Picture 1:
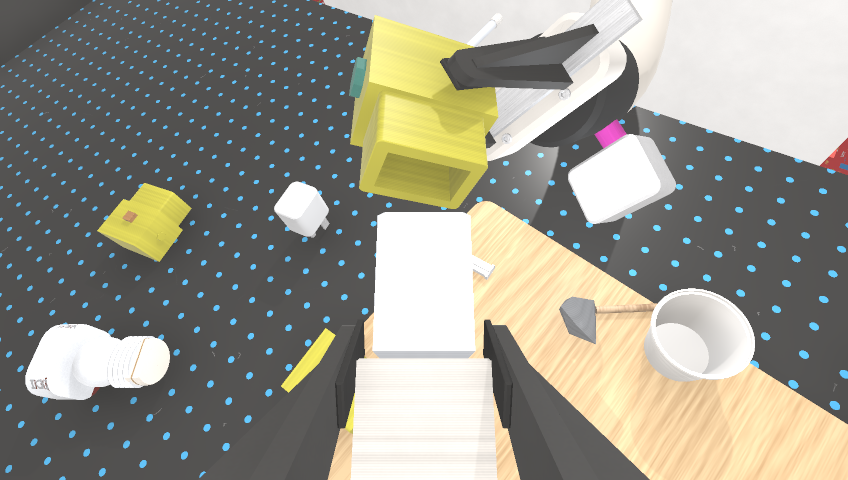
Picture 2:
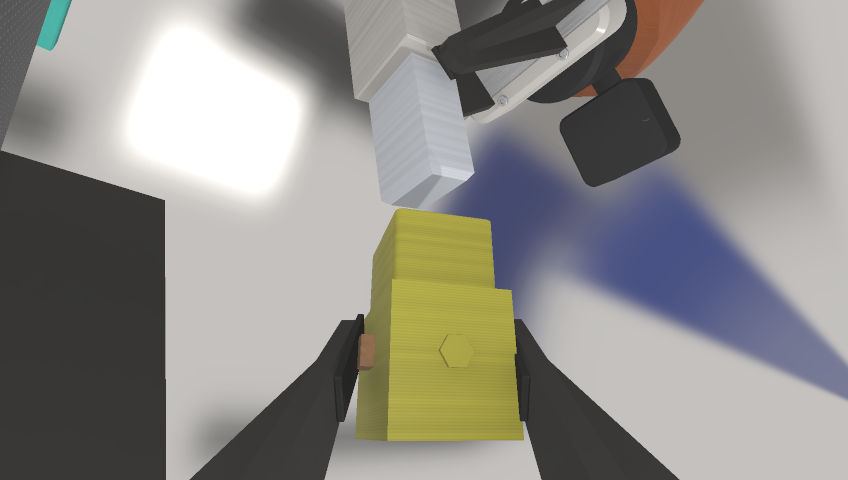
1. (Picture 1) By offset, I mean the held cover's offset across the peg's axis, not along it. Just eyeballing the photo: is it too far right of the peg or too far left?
It's too far left.

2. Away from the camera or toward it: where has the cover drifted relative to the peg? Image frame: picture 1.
Away from it

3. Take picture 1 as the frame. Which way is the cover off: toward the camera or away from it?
Away from the camera, 2.4 mm.

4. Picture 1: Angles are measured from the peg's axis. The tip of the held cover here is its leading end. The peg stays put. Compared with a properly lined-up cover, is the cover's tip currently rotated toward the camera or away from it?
The tip is rotated 10° toward the camera.
